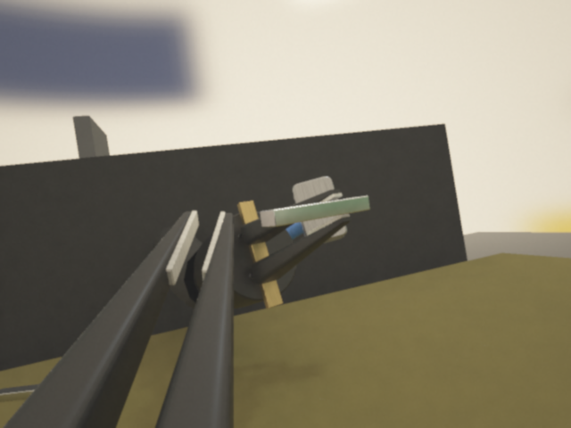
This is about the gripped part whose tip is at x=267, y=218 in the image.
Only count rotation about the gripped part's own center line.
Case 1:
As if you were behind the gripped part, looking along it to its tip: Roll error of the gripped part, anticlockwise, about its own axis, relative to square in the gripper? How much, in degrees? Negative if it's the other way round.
17
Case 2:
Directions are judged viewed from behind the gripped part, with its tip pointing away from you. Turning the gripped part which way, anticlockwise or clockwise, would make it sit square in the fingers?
clockwise
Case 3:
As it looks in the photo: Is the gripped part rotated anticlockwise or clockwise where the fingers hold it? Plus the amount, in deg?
clockwise, 17 degrees
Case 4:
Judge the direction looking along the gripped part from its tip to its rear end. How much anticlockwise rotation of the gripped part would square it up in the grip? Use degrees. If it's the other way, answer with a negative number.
17
